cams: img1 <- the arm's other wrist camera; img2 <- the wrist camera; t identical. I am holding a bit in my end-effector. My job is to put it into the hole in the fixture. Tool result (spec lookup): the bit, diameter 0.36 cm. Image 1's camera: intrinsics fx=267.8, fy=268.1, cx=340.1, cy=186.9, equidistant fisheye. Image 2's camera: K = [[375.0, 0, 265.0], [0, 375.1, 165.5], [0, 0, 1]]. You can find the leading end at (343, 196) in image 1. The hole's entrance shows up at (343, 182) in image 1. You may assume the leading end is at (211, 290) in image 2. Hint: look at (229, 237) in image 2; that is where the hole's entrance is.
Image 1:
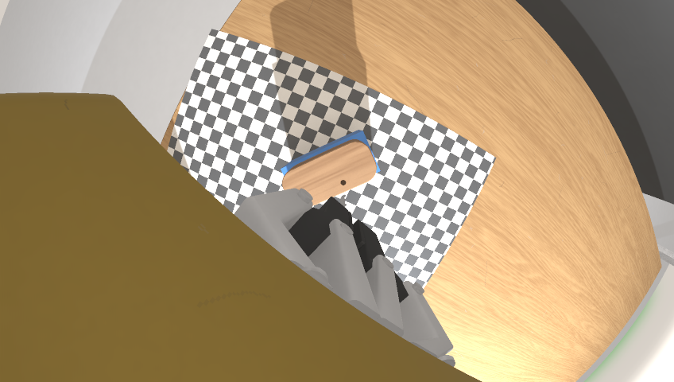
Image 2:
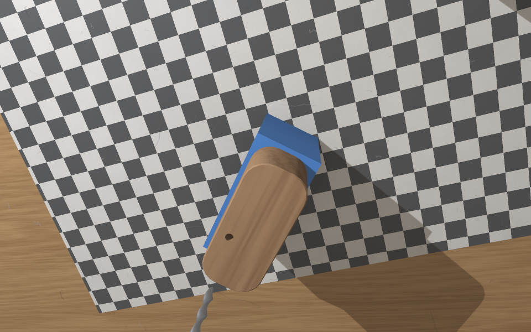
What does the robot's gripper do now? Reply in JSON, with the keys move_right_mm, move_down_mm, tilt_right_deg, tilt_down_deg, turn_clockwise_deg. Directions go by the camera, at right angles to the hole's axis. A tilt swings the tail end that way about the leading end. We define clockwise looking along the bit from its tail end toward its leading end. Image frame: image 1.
{"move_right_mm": 0.5, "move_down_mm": 0.3, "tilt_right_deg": 0, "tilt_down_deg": 0, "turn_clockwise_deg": 0}
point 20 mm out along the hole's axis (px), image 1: (343, 189)
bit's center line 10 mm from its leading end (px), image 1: (343, 201)
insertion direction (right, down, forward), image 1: [0.00, -0.23, 0.97]
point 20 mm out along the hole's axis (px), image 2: (220, 260)
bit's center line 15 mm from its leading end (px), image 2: (201, 317)
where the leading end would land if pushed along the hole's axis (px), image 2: (230, 237)
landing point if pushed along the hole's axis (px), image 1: (342, 182)
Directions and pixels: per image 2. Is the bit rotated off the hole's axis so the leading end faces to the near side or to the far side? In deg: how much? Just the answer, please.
0.0°
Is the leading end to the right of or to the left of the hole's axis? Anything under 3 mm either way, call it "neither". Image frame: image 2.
neither
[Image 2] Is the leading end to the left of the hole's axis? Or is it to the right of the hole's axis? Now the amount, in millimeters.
0 mm
